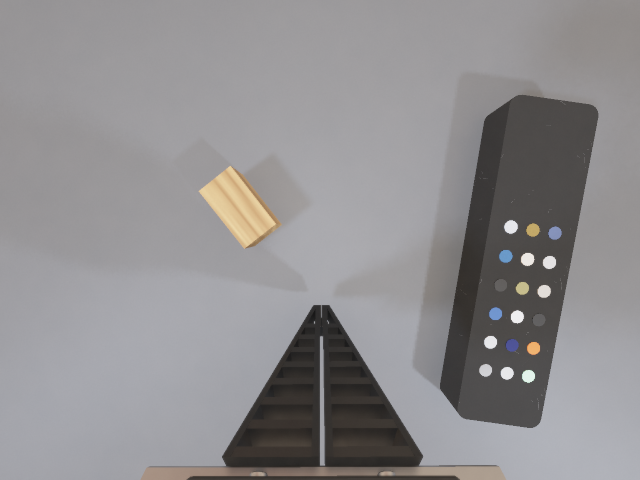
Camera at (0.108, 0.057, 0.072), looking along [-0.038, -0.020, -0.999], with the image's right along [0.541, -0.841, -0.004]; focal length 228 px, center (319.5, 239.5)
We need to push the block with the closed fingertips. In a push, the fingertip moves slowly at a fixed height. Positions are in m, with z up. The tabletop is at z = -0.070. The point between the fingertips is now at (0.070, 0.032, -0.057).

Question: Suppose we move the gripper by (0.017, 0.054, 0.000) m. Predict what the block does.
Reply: It slides along with almost no turn.

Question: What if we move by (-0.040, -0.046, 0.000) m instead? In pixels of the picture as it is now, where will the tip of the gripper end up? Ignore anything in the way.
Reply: (350, 407)

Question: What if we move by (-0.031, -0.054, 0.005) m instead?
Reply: (372, 410)

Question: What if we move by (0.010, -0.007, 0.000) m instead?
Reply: (341, 301)
